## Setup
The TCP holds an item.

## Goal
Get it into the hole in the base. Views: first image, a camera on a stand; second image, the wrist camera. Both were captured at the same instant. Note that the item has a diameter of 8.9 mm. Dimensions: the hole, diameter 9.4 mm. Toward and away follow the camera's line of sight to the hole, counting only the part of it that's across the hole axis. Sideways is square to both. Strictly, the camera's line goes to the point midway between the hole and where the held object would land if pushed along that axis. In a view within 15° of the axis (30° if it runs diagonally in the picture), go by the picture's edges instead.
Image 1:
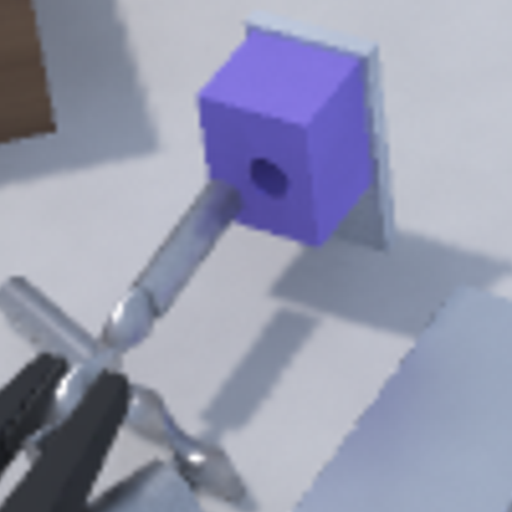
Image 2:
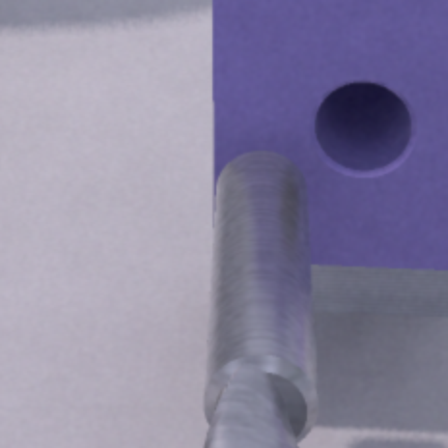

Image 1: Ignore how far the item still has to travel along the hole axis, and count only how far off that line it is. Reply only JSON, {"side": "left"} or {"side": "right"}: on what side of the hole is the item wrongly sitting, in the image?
{"side": "left"}
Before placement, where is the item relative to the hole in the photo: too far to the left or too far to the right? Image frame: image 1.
It's too far to the left.
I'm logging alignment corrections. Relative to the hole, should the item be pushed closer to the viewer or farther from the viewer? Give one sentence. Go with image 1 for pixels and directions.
It should be pushed closer to the viewer.
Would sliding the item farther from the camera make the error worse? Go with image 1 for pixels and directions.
Yes
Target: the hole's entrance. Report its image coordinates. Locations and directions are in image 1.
(268, 179)
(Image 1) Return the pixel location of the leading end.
(225, 194)
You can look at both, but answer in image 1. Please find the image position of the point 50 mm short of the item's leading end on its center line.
(107, 355)
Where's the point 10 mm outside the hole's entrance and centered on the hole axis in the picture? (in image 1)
(243, 209)
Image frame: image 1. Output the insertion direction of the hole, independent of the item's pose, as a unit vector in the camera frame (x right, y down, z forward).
[0.46, -0.60, 0.65]
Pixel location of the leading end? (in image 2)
(261, 187)
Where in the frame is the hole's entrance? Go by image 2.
(363, 128)
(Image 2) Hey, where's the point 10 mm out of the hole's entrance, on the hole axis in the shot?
(364, 176)
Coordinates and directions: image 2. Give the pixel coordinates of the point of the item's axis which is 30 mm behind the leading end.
(261, 370)
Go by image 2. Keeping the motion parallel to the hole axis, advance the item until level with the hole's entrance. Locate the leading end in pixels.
(262, 180)
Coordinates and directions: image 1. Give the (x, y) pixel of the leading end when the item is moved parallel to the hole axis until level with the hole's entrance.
(229, 189)
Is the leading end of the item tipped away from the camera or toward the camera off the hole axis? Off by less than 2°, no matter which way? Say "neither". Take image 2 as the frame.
neither
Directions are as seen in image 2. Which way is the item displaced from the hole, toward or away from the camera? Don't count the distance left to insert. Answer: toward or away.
away
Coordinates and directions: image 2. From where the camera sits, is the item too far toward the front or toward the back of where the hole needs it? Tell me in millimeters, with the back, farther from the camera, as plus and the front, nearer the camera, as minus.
+6.2 mm
